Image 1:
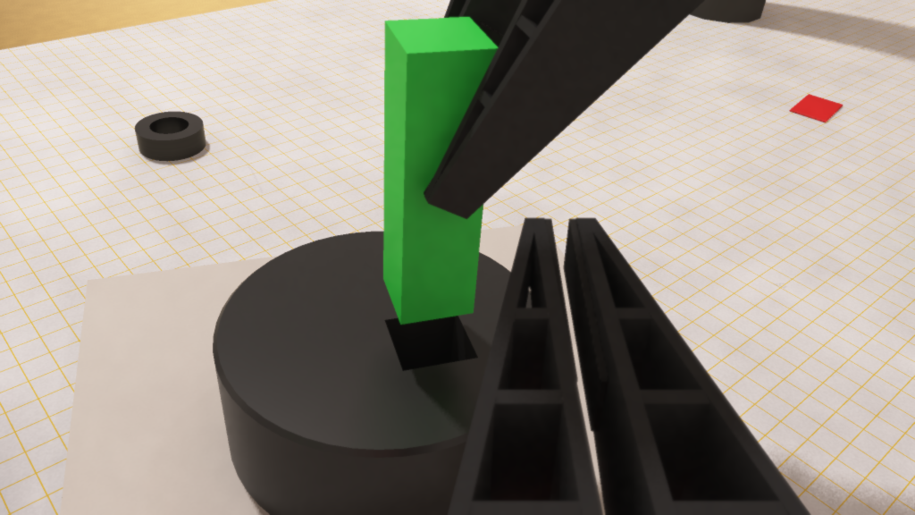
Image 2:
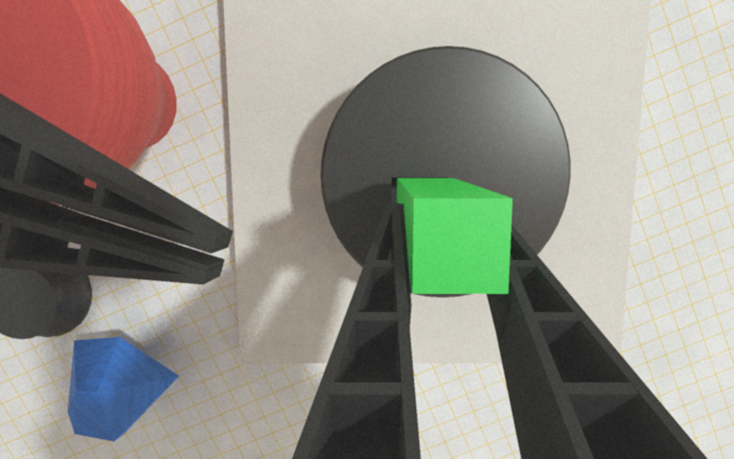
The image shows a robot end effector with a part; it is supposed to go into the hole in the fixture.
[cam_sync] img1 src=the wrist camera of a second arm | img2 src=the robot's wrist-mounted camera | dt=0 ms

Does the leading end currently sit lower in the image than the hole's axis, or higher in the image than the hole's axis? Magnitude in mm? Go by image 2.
1 mm higher

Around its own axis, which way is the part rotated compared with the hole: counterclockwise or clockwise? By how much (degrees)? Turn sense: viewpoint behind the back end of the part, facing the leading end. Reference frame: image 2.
0°

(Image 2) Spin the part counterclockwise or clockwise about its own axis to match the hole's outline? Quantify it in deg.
0°

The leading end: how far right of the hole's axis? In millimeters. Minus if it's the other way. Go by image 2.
1
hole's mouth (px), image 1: (430, 338)
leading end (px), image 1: (427, 295)
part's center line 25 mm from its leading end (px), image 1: (431, 205)
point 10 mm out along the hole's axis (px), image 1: (432, 307)
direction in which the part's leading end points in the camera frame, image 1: [-0.06, 0.81, 0.59]
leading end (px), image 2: (425, 206)
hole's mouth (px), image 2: (419, 205)
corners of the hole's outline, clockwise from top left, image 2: (391, 177), (448, 177), (446, 232), (391, 232)
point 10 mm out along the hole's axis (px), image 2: (422, 208)
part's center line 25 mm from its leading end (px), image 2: (435, 217)
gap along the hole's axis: 13 mm
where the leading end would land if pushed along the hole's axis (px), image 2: (421, 201)
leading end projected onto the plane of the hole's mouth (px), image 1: (425, 337)

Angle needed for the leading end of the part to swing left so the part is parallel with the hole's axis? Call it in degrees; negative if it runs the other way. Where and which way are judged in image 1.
0

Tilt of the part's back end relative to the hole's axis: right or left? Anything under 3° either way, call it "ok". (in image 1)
ok

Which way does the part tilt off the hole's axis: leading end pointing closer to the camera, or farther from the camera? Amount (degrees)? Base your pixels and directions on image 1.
0°

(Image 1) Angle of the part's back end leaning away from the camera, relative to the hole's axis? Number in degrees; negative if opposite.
0
